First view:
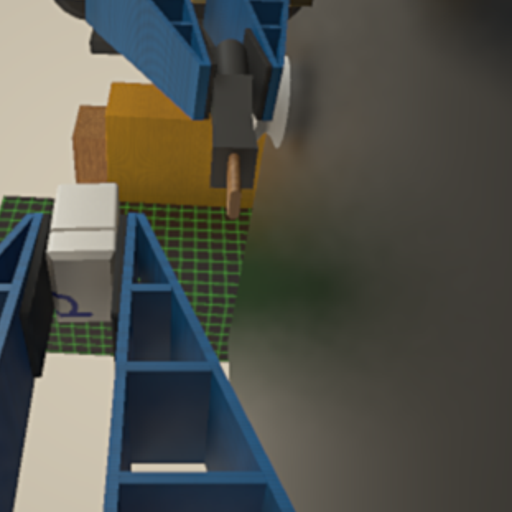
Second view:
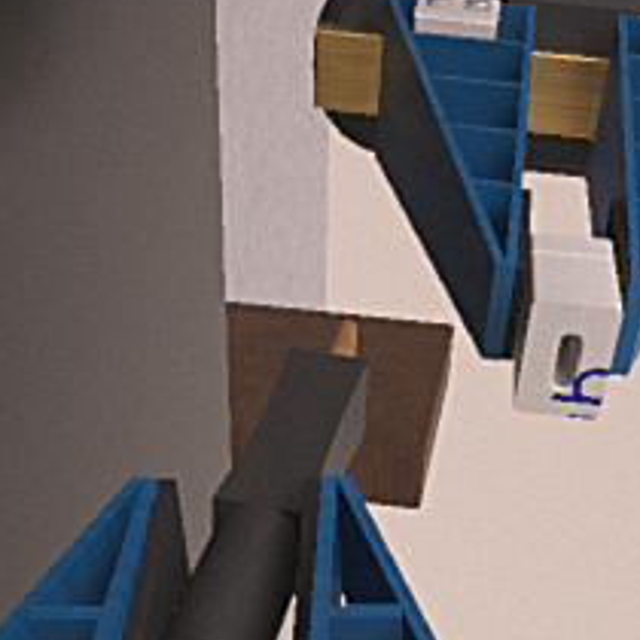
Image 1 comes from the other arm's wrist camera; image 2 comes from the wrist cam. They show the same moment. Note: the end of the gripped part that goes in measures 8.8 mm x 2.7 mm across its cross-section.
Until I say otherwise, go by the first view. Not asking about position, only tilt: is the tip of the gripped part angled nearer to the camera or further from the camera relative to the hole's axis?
Further

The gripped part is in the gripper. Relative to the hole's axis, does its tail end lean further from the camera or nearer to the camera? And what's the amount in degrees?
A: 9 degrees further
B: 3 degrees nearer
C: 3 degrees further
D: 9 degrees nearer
B

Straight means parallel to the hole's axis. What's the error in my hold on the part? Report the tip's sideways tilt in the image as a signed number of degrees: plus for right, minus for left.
-6°

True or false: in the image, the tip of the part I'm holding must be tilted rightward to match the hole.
True

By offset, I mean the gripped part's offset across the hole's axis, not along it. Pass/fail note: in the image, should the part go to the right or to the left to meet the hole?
To the left

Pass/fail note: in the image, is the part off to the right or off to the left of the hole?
Off to the right

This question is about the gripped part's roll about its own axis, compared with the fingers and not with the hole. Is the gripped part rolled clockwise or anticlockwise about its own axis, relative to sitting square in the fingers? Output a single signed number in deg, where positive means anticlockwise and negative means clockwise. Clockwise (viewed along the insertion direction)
-5
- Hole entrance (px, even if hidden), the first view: (90, 219)
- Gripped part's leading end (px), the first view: (234, 205)
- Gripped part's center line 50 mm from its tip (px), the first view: (231, 97)
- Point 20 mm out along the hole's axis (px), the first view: (94, 172)
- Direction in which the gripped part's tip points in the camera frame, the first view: [-0.06, 0.70, -0.71]
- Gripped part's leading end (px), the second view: (347, 345)
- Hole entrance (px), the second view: (566, 362)
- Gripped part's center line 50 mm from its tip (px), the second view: (263, 539)
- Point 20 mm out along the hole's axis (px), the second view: (572, 437)
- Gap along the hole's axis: 3.2 mm
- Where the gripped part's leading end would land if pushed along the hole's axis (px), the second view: (349, 334)
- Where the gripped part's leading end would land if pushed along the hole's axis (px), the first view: (236, 213)

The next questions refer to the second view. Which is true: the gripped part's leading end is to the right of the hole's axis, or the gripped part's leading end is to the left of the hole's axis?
Left
